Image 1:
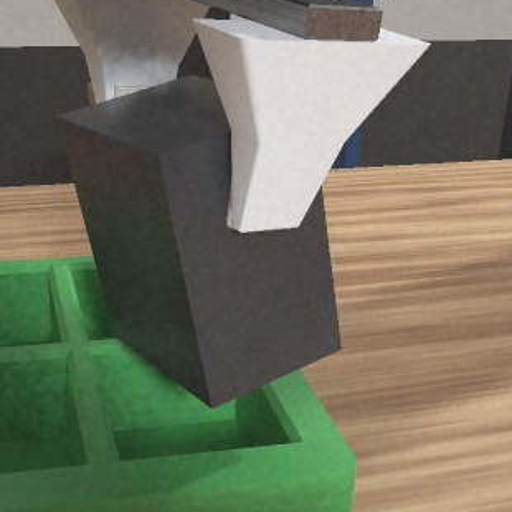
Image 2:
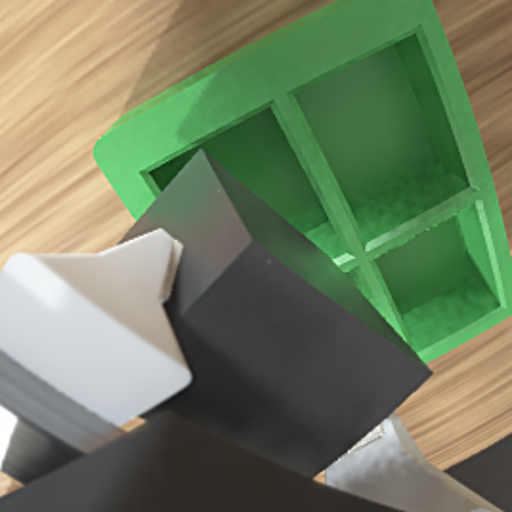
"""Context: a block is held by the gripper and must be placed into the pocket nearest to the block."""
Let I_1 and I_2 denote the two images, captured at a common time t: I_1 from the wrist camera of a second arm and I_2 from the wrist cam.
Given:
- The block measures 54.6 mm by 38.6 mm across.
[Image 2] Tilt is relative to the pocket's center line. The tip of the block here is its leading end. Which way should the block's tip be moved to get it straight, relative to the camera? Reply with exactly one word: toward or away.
toward
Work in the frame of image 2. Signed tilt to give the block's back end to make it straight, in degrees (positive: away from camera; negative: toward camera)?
+4°
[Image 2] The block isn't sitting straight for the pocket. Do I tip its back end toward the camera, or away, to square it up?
Away
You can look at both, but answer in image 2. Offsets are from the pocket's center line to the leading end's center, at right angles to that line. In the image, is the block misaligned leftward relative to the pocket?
Yes
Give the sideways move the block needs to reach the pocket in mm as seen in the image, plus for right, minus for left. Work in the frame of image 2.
+9.0 mm
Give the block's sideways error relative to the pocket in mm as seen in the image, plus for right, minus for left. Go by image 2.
-9.0 mm
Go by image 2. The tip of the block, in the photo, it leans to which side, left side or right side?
left
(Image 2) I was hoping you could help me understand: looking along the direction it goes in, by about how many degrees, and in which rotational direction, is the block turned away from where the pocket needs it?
18° counterclockwise
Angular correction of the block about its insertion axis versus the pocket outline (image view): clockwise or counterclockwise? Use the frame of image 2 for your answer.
clockwise
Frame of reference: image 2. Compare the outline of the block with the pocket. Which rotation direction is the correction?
Clockwise
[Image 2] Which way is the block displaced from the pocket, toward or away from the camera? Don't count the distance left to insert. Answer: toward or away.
away
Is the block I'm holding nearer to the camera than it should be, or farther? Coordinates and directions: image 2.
It's farther than it should be.
